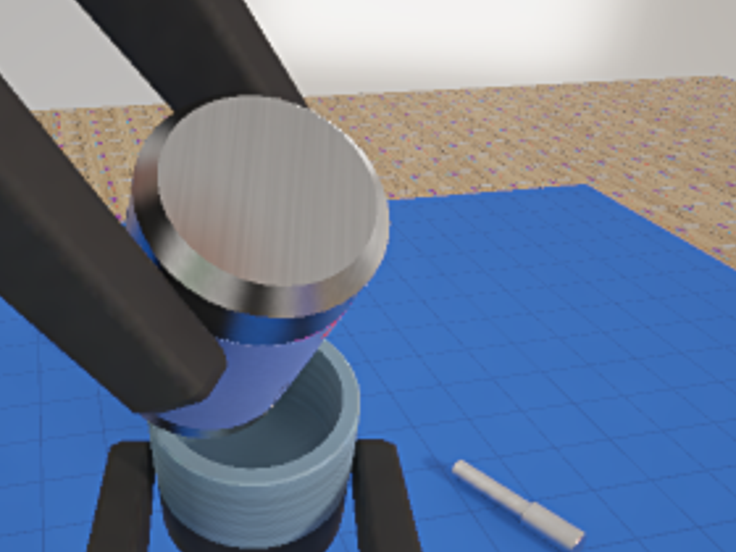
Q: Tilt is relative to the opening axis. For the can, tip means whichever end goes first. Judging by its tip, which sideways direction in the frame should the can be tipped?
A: Right
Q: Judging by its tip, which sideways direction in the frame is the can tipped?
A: Left
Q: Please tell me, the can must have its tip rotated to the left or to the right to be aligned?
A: To the right.
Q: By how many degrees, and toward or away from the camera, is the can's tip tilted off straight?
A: 19 degrees, away from the camera.
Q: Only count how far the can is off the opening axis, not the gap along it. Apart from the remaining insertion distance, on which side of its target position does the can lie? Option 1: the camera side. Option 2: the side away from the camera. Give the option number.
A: 1
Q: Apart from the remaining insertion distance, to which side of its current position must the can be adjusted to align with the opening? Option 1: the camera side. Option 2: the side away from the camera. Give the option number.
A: 2
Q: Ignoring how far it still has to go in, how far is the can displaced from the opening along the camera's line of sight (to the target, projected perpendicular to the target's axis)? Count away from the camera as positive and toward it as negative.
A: -1.9 mm
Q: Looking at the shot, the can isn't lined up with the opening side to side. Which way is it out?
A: Left
